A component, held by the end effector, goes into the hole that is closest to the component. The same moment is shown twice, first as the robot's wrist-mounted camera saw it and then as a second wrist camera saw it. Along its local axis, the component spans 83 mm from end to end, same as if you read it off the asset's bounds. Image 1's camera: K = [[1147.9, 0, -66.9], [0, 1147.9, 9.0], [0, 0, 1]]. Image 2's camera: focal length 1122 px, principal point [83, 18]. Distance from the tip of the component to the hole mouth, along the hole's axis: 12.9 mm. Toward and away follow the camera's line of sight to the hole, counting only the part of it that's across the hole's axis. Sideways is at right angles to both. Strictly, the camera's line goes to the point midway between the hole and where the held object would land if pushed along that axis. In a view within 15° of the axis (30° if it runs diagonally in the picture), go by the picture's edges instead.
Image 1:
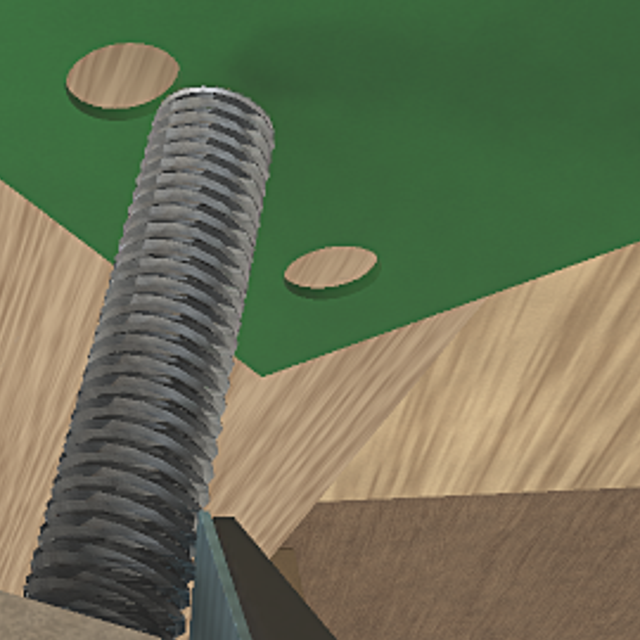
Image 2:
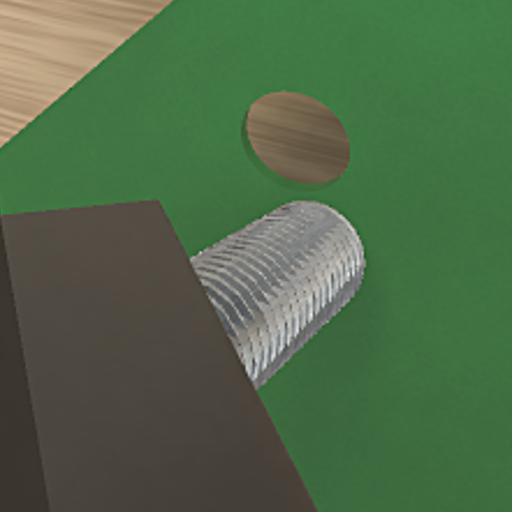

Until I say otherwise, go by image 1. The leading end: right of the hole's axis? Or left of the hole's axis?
Right
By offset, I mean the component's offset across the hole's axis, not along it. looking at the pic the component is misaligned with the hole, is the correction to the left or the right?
to the left
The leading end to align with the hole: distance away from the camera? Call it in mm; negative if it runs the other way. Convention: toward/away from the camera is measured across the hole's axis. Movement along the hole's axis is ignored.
3.5
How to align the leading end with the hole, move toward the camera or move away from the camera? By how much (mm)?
Away, 3.5 mm
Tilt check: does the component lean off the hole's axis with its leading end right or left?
Right
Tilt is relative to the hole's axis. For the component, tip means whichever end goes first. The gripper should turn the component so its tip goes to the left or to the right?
So the tip goes to the left.
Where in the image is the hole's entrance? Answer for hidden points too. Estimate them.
[123, 83]
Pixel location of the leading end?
[215, 123]
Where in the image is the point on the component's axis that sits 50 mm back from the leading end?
[134, 473]
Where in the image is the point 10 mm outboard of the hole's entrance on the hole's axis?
[131, 136]
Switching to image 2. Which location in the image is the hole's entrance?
[294, 142]
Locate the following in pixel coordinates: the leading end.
[311, 254]
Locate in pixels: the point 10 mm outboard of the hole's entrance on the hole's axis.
[271, 175]
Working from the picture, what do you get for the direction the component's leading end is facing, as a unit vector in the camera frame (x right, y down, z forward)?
[0.49, -0.05, 0.87]
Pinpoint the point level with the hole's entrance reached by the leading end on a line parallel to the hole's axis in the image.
[338, 207]
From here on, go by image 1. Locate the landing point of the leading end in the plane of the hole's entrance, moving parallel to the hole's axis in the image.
[199, 53]
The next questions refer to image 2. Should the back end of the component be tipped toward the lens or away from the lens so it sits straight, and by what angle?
Away from the lens, 17°
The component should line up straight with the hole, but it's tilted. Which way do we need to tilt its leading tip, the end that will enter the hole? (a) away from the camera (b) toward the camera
b
